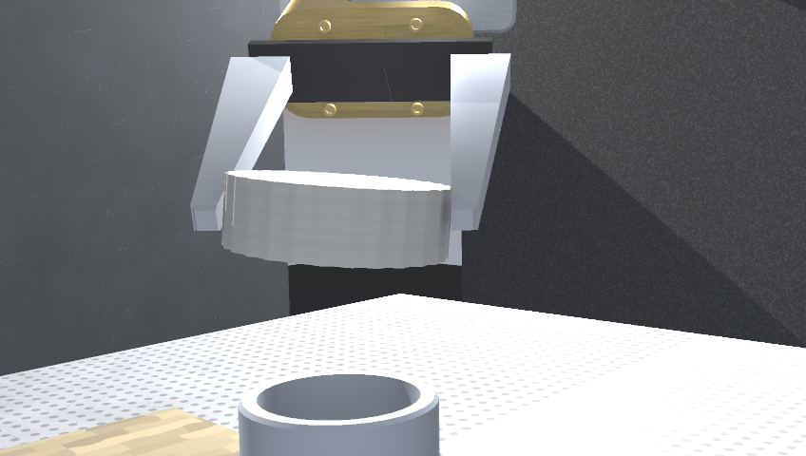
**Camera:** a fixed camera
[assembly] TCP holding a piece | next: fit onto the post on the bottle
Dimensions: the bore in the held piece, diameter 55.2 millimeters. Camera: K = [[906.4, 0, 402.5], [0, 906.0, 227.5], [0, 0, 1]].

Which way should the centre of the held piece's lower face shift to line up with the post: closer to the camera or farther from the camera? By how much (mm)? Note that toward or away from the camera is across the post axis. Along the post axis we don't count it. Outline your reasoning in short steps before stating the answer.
Lower end at [335, 249], post at [339, 395]
Gap along the axis ≈ 40.4 mm
Pushed straight on, it lands at [339, 396]
Its miss has a component of 1.6 px closer to the camera
Scale that way ≈ 1.02 px/mm
Offset = 1.6 / 1.02 = 1.6 mm
So: 1.6 mm farther
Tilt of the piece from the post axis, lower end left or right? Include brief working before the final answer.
Lower end at [335, 249]
10 mm back along its center line: [338, 212]
If it were straight, that would be at [334, 212]
The difference has a component of 3.3 px right
At about 3.75 px/mm, that's 3.3 / 3.75 = 0.9 mm
Its top leans asin(0.9 / 10) = 5° that way, so its lower end points left
So: left
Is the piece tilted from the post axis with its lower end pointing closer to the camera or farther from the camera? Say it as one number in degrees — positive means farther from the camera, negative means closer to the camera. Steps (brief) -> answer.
If it were straight, the piece would be seen about 83° from end-on
It's seen about 82° from end-on
Its top leans 83 - 82 = 1° closer to the camera, so its lower end points farther from the camera
So: 1
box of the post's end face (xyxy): [242, 370, 434, 425]
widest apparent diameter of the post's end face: 192 px
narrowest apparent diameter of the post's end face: 54 px
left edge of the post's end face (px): [242, 399]
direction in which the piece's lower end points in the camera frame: [-0.07, 0.99, 0.11]
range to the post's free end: 25.4 cm
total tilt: 5°
